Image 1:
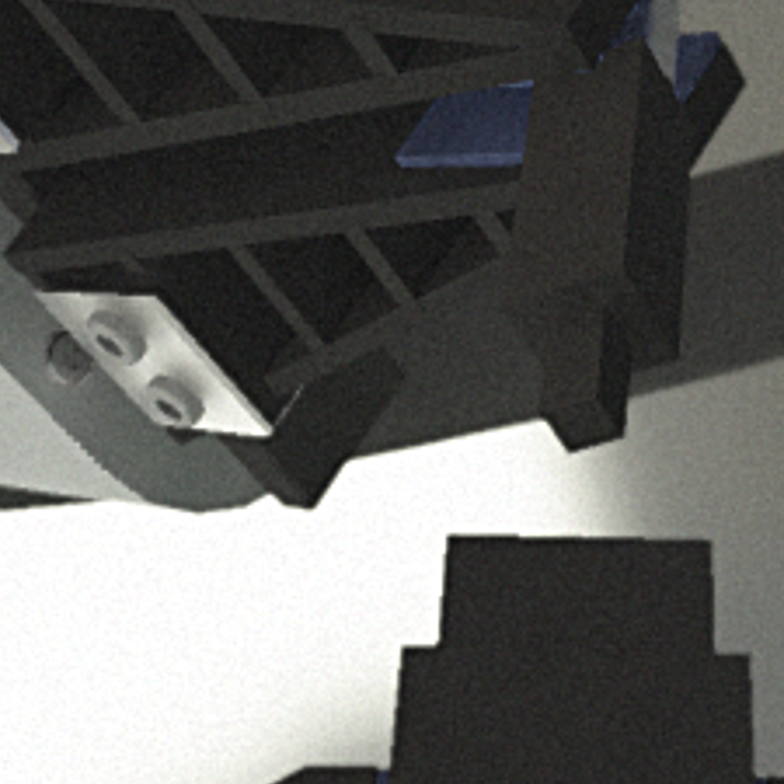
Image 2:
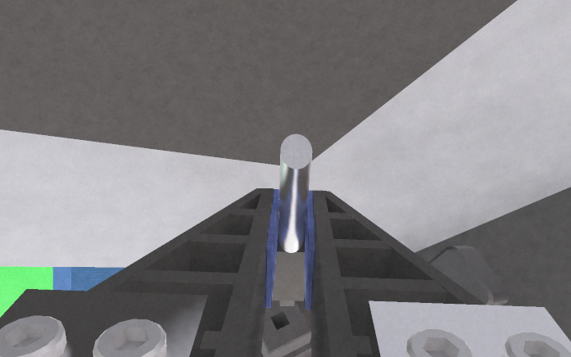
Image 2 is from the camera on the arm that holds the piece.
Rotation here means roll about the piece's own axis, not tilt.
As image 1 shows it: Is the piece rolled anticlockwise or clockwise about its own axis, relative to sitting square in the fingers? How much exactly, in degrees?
2° clockwise

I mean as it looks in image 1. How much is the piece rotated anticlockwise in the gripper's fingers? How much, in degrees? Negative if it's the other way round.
-2

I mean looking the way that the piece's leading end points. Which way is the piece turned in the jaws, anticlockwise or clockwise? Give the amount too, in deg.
2° anticlockwise

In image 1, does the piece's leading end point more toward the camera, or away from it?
Toward

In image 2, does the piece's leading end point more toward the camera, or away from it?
Away
